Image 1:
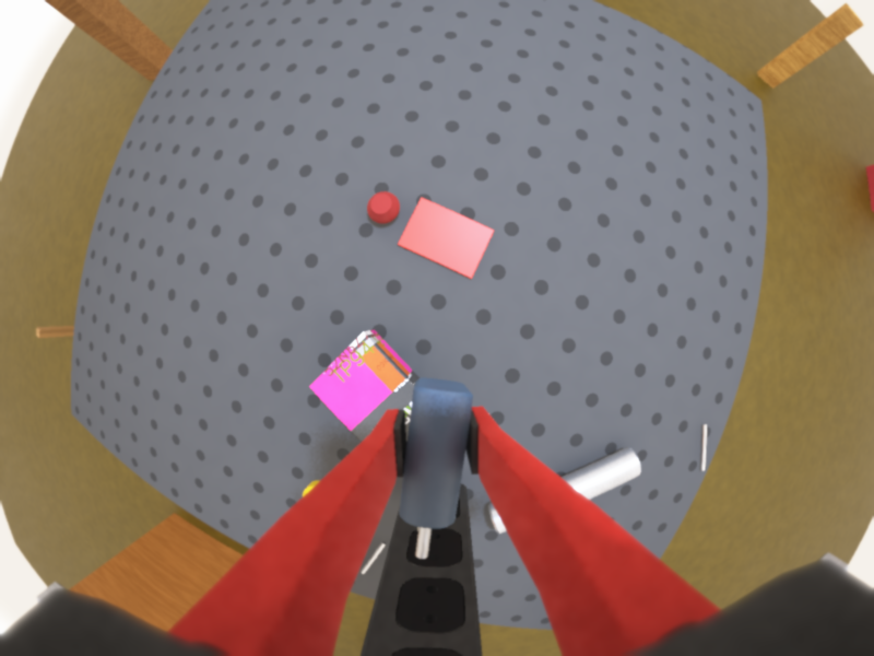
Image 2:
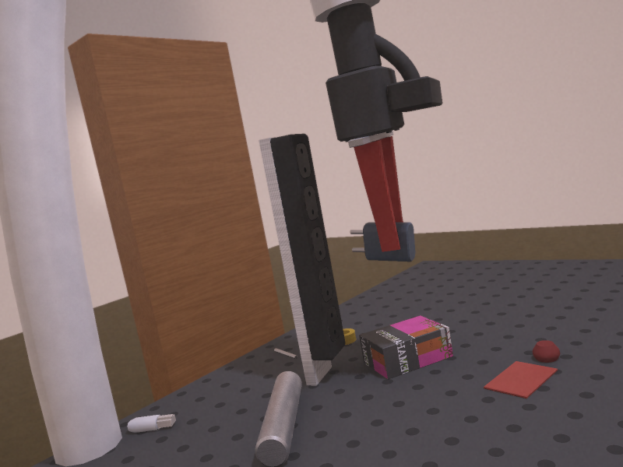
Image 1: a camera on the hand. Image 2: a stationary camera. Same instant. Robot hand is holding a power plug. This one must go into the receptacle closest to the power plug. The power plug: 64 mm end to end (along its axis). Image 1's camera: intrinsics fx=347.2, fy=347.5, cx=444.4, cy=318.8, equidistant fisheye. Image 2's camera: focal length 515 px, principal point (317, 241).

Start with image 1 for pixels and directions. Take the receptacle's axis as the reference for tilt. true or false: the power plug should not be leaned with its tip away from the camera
false
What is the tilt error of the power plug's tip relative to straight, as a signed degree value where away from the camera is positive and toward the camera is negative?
-5°
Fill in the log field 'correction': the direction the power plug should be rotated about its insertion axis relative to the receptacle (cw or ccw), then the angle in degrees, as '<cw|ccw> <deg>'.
cw 3
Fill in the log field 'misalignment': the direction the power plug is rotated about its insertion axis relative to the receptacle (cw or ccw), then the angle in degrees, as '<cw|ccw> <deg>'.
ccw 3
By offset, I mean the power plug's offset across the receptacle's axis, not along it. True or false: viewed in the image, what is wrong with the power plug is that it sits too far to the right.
False
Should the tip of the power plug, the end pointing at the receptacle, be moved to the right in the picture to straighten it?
Yes
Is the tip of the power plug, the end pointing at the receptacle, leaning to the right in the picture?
No
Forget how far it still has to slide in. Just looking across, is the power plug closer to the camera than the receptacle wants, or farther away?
farther away
